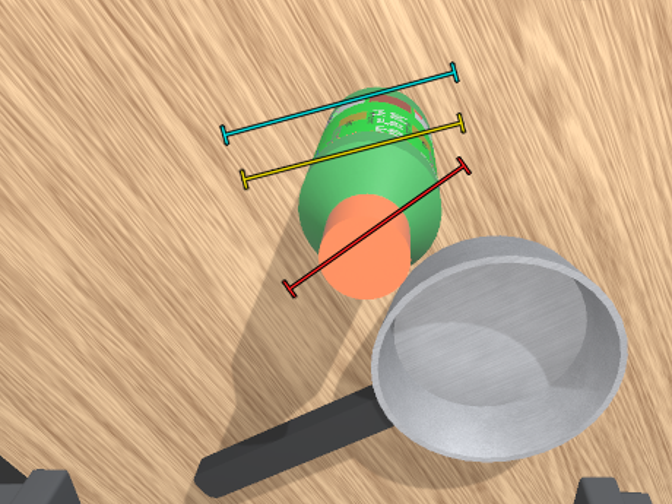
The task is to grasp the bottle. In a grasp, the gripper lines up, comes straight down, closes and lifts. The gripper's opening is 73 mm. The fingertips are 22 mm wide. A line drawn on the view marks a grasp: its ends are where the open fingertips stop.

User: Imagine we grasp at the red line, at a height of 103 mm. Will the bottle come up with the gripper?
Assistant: Yes.
